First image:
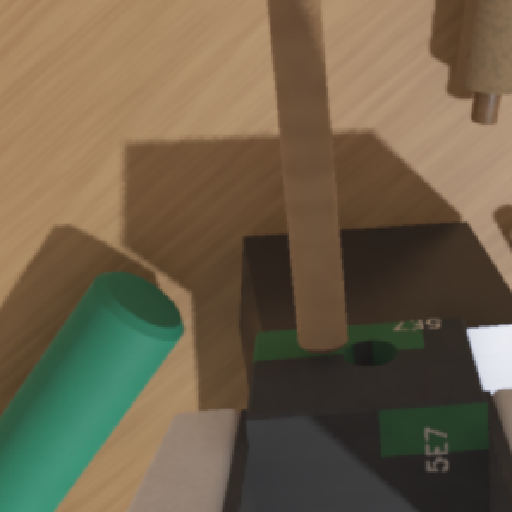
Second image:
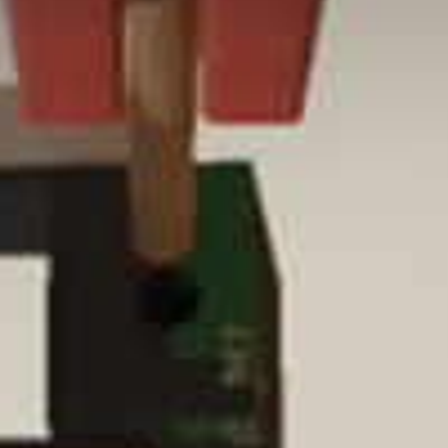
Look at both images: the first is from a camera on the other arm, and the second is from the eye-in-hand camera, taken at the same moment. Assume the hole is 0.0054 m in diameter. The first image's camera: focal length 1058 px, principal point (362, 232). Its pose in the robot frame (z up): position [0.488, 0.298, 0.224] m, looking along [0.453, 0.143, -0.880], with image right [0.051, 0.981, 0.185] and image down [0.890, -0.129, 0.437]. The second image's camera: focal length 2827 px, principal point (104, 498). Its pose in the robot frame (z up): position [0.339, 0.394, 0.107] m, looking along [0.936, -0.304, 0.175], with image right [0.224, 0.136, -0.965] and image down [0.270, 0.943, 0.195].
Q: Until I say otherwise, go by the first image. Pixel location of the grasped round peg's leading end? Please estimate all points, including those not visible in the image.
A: (323, 346)

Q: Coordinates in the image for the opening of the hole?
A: (370, 353)

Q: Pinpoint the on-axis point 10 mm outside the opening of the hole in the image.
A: (364, 260)

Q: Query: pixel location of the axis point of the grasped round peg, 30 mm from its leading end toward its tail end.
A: (296, 35)

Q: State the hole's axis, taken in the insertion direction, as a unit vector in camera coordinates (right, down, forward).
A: [0.07, 0.92, 0.38]

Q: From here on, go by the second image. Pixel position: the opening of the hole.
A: (169, 297)

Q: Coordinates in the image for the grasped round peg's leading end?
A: (162, 237)

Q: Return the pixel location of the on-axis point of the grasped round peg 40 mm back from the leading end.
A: (163, 7)

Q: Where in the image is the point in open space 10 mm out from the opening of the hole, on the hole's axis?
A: (152, 250)

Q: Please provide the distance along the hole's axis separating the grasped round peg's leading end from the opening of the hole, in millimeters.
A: 1.3 mm

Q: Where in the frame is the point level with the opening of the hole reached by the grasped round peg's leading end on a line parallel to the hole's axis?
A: (164, 243)

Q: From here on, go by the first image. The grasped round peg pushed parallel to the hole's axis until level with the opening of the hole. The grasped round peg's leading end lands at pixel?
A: (324, 358)

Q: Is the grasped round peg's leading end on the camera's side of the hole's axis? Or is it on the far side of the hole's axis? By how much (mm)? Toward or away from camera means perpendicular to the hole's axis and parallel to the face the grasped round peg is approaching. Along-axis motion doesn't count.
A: Camera's side, 0.3 mm

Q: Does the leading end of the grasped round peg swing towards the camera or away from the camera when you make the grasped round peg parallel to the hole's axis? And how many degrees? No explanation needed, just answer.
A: Away, 7°

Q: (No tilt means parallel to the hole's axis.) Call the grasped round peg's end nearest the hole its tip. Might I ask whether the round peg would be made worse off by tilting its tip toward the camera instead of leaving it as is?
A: Yes
